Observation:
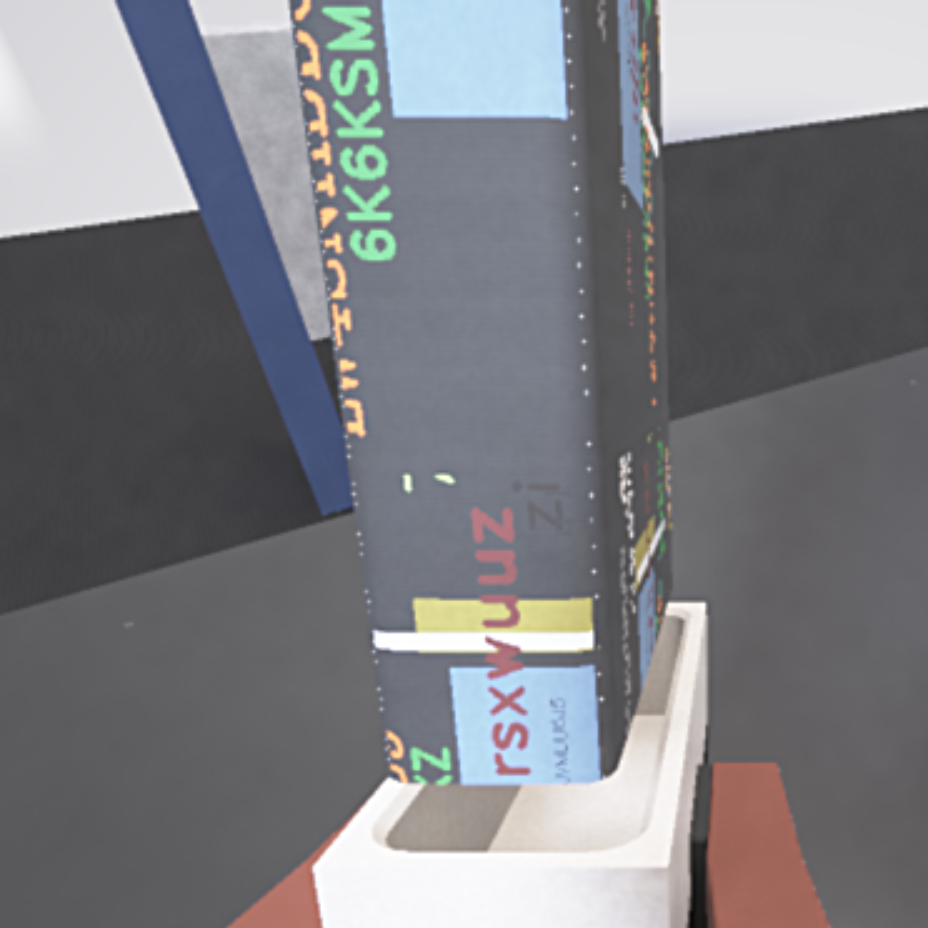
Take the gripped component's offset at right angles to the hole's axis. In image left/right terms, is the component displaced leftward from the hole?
Yes
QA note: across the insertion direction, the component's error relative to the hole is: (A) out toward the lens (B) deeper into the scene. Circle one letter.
B
